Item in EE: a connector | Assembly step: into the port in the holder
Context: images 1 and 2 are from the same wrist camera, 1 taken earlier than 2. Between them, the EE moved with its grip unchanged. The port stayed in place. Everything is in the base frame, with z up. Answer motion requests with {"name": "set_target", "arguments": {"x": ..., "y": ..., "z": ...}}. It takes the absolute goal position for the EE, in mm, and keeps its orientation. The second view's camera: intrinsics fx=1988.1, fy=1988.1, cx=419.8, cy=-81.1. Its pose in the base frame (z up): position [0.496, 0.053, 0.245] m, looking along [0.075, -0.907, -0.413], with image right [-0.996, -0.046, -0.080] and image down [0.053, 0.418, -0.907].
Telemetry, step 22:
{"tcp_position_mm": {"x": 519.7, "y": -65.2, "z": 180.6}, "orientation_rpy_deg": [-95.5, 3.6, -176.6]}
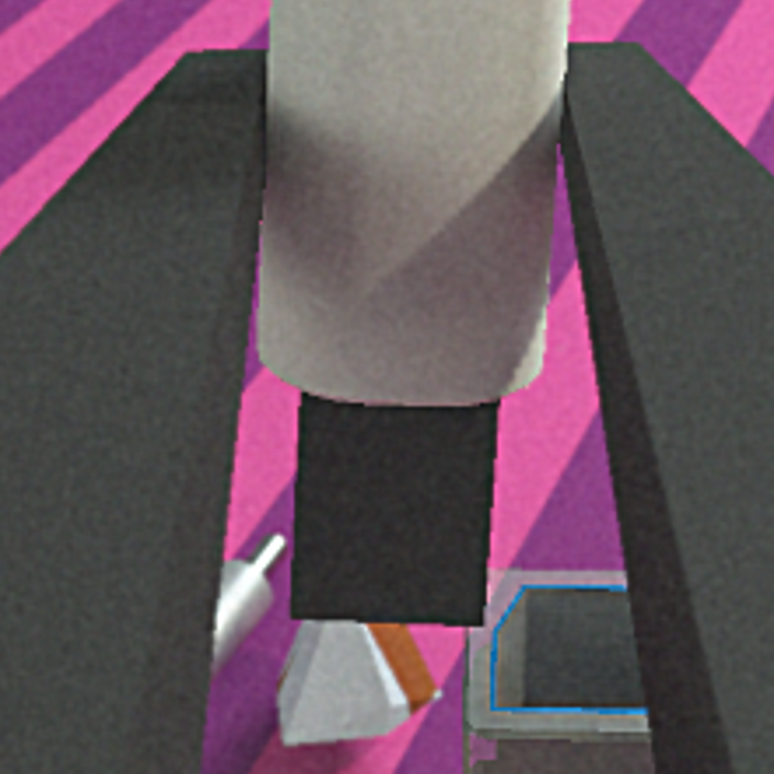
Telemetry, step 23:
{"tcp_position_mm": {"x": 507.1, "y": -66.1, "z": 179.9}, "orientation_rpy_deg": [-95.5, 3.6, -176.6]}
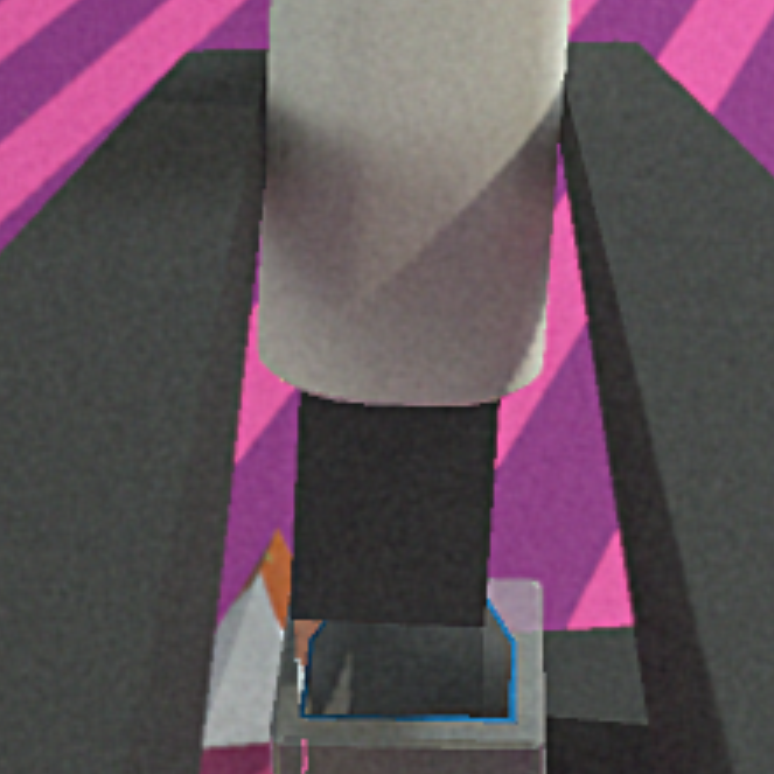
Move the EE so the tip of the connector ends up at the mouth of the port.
{"name": "set_target", "arguments": {"x": 505.6, "y": -63.8, "z": 175.7}}
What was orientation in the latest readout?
[-95.5, 3.6, -176.6]
